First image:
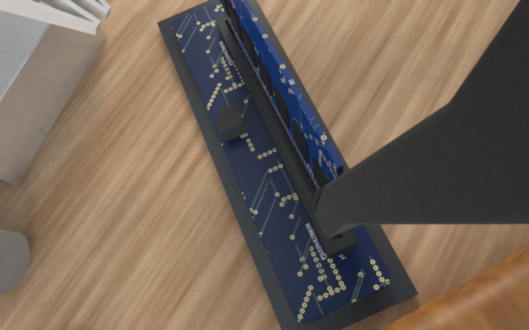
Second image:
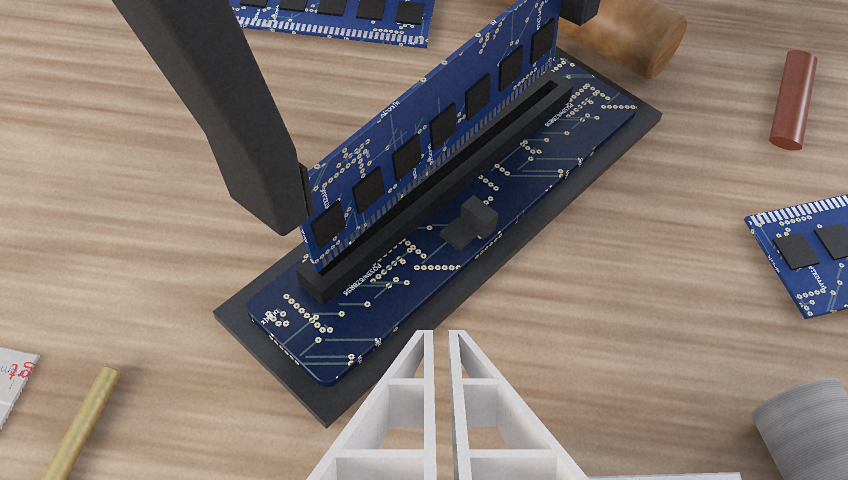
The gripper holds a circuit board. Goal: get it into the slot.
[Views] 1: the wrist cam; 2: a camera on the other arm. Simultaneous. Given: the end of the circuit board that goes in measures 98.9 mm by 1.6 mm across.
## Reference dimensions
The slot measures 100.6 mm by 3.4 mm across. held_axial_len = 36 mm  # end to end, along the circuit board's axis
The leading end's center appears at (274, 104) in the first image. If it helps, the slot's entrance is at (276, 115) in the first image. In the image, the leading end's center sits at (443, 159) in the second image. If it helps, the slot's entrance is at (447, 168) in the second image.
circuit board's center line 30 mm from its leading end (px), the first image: (264, 44)
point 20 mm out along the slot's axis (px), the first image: (269, 85)
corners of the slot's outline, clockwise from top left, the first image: (225, 22), (233, 19), (341, 234), (332, 238)
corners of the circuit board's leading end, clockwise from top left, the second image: (320, 263), (544, 66), (548, 69), (325, 267)
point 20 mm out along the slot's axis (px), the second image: (452, 121)
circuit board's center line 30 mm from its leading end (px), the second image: (438, 84)
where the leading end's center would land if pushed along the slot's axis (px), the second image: (442, 170)
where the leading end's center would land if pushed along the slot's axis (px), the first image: (276, 111)
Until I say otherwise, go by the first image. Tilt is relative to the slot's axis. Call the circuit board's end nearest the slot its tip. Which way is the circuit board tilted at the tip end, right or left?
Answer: Left
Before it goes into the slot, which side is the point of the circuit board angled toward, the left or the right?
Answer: It's angled toward the left.
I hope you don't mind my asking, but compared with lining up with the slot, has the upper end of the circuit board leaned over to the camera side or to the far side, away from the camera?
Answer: Far side
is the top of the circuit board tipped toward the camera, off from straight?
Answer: no
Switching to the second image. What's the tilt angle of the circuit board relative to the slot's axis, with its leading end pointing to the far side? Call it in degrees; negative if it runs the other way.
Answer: 2
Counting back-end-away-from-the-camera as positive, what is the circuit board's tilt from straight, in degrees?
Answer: -2 degrees
